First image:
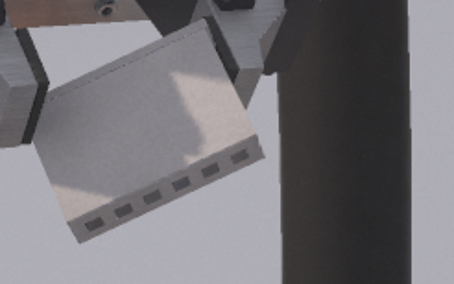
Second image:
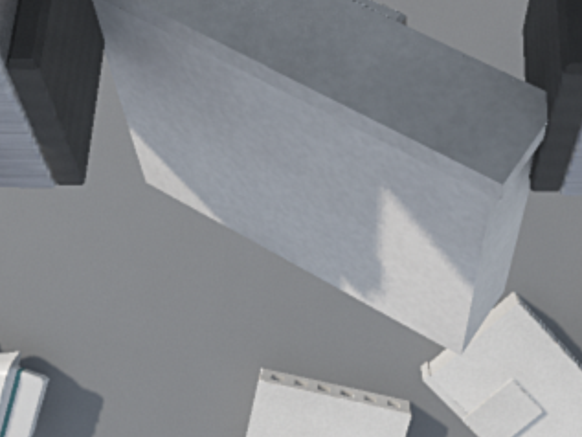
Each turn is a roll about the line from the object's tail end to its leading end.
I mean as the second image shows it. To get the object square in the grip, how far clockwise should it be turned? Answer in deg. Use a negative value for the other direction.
-31.2
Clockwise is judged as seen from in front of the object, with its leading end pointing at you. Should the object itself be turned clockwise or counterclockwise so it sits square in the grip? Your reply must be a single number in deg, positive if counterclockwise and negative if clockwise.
-31.2
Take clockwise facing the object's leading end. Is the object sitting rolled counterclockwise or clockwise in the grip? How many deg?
31.2° counterclockwise
